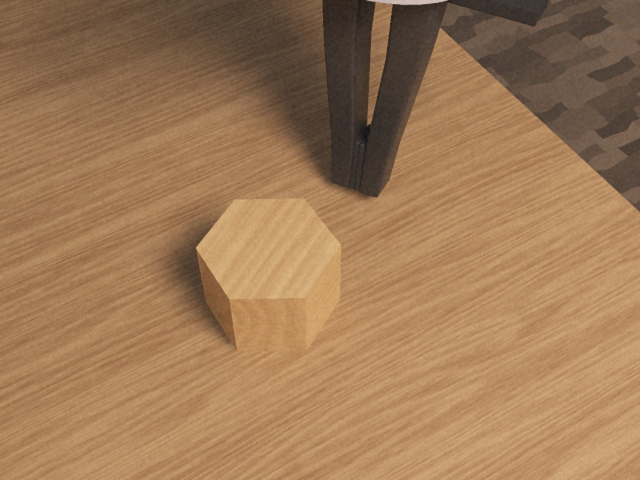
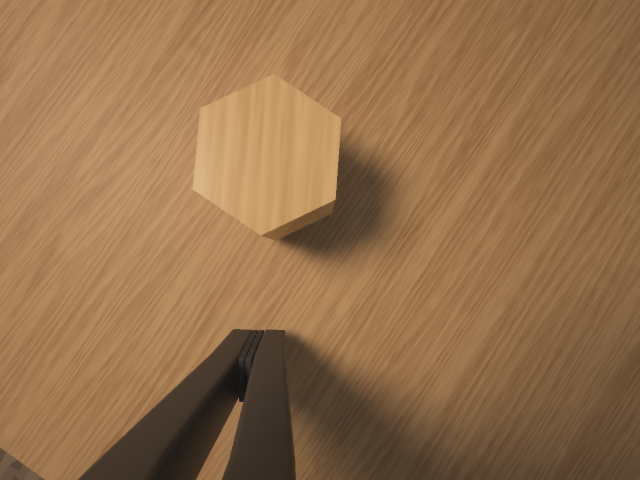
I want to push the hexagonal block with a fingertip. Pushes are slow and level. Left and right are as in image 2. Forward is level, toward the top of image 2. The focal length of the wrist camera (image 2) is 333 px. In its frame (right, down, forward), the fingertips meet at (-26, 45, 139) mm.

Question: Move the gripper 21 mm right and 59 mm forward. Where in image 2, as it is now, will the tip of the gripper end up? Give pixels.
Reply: (310, 207)

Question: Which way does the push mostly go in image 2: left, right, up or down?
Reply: up

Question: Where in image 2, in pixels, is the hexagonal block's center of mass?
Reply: (274, 168)

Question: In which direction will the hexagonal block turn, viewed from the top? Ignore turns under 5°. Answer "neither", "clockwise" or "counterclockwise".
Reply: counterclockwise
